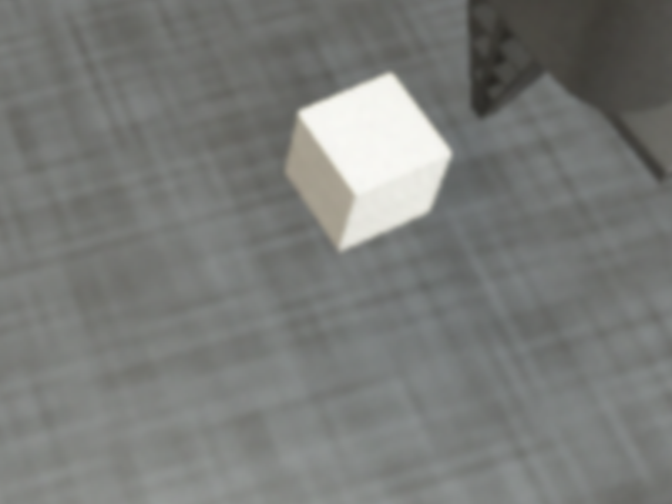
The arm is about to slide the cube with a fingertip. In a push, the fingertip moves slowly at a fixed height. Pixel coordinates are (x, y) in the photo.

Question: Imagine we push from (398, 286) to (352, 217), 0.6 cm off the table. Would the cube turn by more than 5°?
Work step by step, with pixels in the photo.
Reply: In the photo, it goes mostly up.
The center of mass is at (364, 162). Projected to the push's height, it's at (359, 179).
The push's line passes left of the center of mass.
Pushing up, left of the center of mass, turns it clockwise.
Answer: Yes
